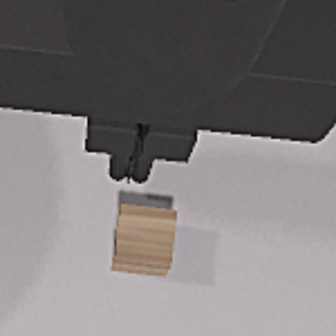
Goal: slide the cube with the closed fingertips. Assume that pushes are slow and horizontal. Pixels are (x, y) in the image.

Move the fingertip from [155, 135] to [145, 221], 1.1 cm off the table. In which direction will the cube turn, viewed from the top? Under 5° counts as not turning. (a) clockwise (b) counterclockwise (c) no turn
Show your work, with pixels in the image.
In the image, it goes mostly down.
The center of mass is at [143, 241].
The push's line passes through the center of mass.
Pushing down, through the center of mass, slides it with almost no turn.
Answer: c
